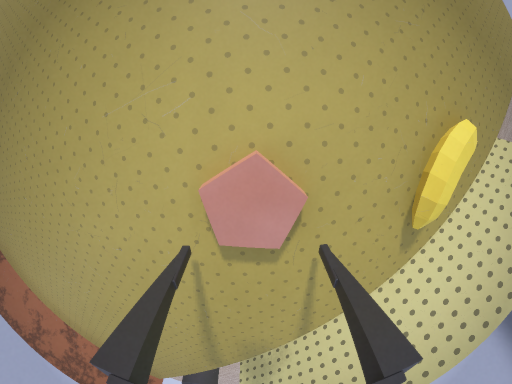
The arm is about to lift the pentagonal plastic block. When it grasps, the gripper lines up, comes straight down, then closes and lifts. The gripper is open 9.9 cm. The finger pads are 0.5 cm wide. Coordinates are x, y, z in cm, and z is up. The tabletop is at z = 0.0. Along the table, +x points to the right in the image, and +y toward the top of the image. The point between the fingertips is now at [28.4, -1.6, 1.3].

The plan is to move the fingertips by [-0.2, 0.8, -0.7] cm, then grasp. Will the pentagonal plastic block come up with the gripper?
Yes.
